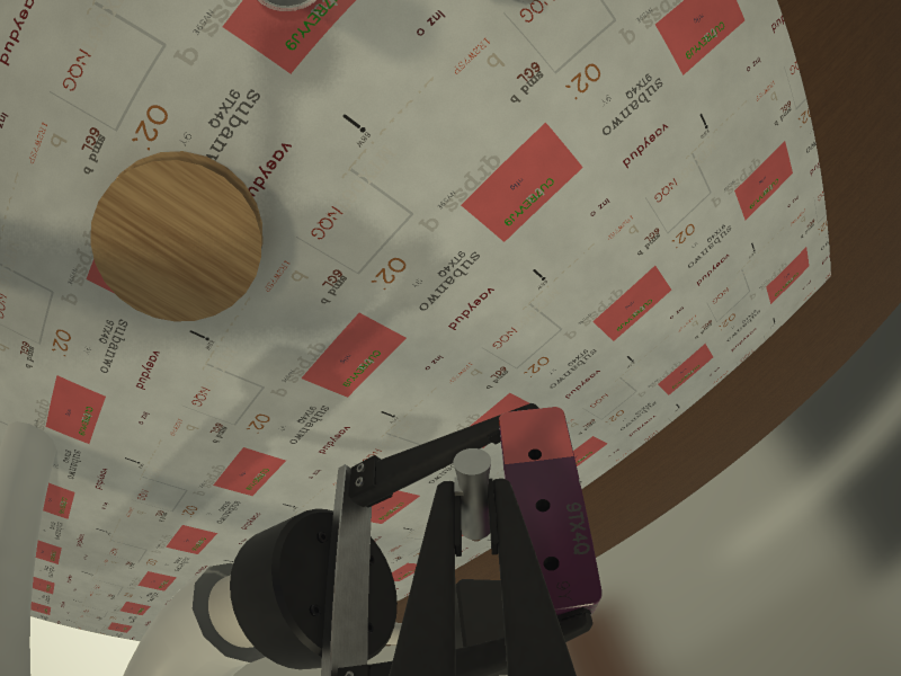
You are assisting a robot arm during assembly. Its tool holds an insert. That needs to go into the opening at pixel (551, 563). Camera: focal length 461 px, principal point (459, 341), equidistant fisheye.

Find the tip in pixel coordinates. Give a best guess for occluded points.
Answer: (476, 536)

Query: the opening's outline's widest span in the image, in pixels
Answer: 16

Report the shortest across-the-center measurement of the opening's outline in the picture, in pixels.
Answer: 14

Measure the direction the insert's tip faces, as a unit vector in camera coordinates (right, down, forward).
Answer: [0.06, 0.86, 0.50]

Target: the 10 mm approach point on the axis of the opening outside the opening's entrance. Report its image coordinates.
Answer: (553, 550)

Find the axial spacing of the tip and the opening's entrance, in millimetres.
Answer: 0.5

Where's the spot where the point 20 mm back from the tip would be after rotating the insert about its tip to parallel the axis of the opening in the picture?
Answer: (469, 505)

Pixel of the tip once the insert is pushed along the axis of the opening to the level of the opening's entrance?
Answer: (476, 536)

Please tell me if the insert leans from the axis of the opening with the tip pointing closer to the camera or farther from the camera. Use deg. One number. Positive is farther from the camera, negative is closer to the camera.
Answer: -11

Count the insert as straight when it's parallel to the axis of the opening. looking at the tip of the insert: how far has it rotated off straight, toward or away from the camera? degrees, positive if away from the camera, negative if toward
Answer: -11°

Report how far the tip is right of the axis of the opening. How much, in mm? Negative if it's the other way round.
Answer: -21.6

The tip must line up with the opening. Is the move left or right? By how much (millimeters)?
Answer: 21.6 mm right

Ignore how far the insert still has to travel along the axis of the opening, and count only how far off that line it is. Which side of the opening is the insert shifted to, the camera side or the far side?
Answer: The far side, 10.4 mm.

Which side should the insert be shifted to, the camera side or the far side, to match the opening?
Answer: The camera side, 10.4 mm.

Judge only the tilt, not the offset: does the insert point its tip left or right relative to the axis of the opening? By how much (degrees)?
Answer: 3° left

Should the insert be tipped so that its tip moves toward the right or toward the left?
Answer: Its tip should move toward the right.

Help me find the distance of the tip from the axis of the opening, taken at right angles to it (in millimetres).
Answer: 23.9
